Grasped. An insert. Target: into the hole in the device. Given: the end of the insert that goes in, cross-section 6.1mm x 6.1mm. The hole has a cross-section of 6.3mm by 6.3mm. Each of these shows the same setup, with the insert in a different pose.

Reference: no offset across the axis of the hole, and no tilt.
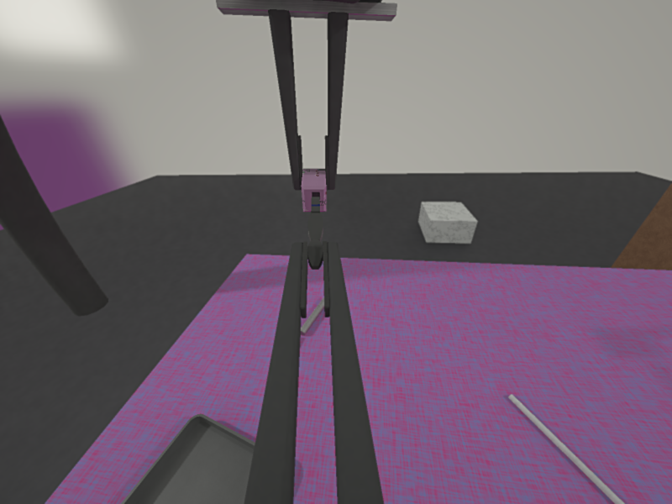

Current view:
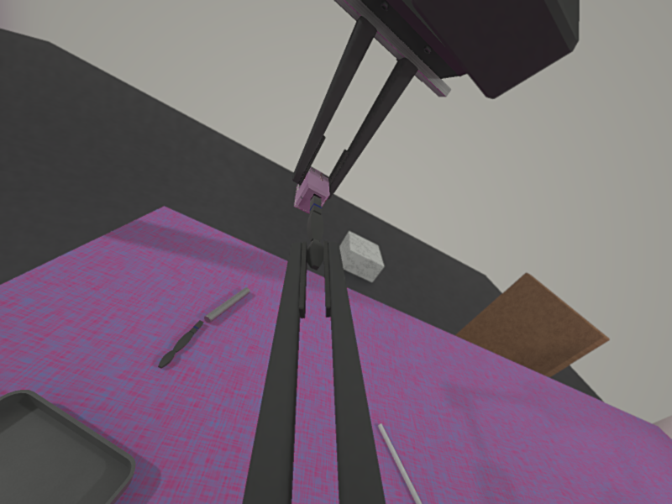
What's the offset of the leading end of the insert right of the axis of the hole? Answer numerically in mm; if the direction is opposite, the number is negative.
0
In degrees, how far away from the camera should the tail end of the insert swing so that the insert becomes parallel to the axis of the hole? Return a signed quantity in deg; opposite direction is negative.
0
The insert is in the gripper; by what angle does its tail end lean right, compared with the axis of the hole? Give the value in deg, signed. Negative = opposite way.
0
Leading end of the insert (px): [315, 200]
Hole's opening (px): [315, 198]
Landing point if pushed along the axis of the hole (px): [315, 198]
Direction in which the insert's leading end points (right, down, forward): [-0.06, -0.67, 0.74]
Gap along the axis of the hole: 2 mm

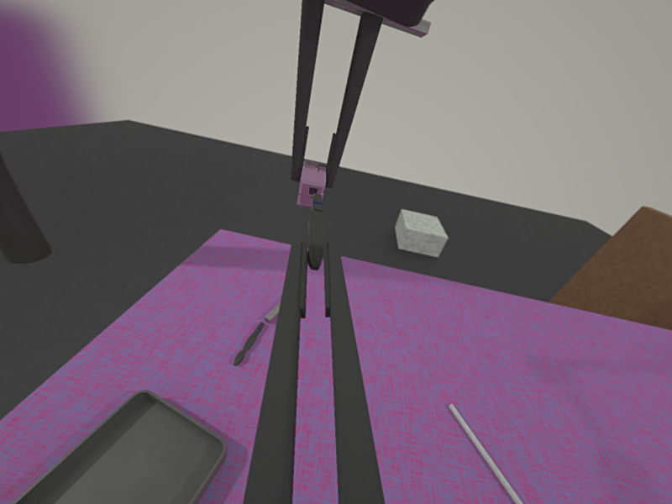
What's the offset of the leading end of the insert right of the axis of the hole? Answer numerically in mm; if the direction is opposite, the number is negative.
3
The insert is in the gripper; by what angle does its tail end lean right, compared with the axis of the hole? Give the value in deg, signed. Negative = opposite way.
1
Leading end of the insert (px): [316, 197]
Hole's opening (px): [313, 191]
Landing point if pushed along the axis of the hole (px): [317, 192]
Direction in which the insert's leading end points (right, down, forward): [-0.04, -0.70, 0.71]
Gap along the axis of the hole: 6 mm

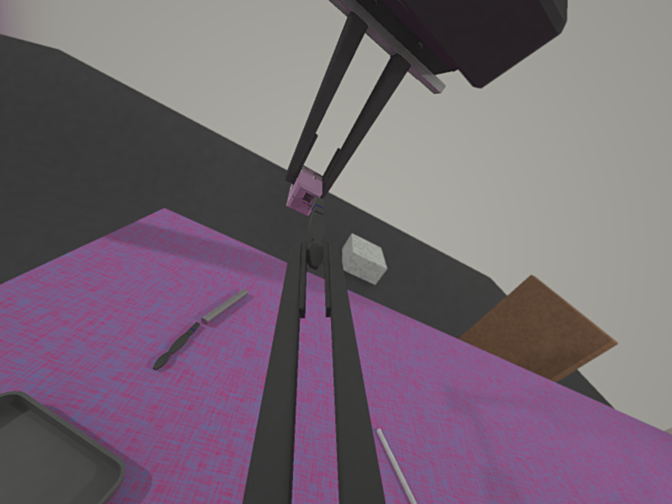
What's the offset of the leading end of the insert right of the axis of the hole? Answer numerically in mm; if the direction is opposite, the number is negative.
8
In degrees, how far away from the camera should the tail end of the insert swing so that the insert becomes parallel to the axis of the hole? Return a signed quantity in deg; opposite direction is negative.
0
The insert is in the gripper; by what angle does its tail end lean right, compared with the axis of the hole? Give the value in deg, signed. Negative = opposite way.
-1
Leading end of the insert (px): [318, 200]
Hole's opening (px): [307, 197]
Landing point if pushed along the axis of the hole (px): [318, 200]
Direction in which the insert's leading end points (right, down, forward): [-0.03, -0.66, 0.75]
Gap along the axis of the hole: 0 mm
